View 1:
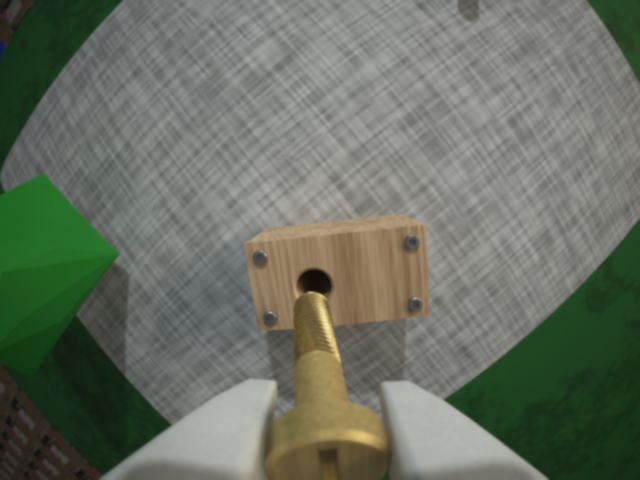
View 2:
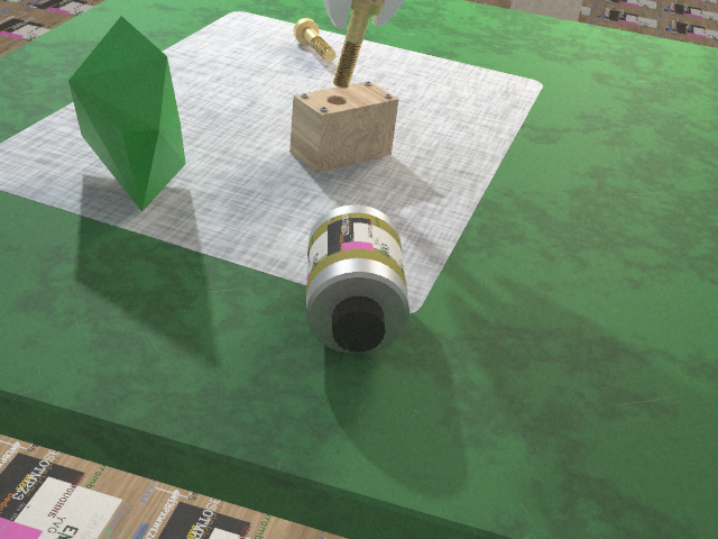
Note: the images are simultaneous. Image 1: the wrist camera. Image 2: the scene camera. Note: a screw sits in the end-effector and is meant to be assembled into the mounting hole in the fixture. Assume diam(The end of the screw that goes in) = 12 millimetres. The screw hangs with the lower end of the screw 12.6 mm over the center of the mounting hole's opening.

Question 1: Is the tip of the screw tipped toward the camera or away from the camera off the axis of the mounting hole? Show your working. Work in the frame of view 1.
Tip at (311, 307)
50 mm back along its center line: (323, 421)
If it were straight, that would be at (291, 397)
The difference has a component of 19.7 px away from the camera
At about 3.83 px/mm, that's 19.7 / 3.83 = 5.1 mm
Its tail end leans asin(5.1 / 50) = 6° that way, so its tip points toward the camera
So: toward

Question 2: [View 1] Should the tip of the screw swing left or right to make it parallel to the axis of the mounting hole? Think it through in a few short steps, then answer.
Tip at (311, 307)
50 mm back along its center line: (323, 421)
If it were straight, that would be at (291, 397)
The difference has a component of 38.4 px right
At about 5.09 px/mm, that's 38.4 / 5.09 = 7.5 mm
Its tail end leans asin(7.5 / 50) = 9° that way, so its tip points left
So: right

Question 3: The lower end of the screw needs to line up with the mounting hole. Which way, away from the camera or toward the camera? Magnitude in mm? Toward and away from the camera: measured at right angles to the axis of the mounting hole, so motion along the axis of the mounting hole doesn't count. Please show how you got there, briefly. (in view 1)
View 1: tip at (311, 307), mounting hole at (313, 287)
View 2: tip at (340, 84), mounting hole at (336, 100)
Let g be the gap along the axis, d the offset away from view 1's camera, and s the offset to the right in view 1
s ≈ 0.8 mm
In view 1 it looks 6.5 mm out along the axis: 0.31 g + 0.95 d - 0.01 s = 6.5
In view 2 it looks 10.6 mm out along the axis: 0.92 g - 0.38 d + 0.12 s = 10.6
Solving: g = 12.6 mm, d = 2.8 mm
So: toward, 2.8 mm
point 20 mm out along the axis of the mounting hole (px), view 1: (308, 307)
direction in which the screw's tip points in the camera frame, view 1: [-0.10, -0.30, 0.95]
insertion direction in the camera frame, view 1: [0.03, -0.17, 0.99]
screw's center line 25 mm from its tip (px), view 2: (350, 50)
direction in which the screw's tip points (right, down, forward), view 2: [-0.28, 0.76, 0.59]
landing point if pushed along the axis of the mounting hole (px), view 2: (339, 101)
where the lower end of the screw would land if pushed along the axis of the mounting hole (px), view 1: (314, 295)

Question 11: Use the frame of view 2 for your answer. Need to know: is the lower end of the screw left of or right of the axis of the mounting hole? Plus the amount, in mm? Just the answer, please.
right, 1.6 mm

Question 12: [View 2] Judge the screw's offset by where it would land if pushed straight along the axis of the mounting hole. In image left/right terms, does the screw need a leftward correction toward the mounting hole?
Yes
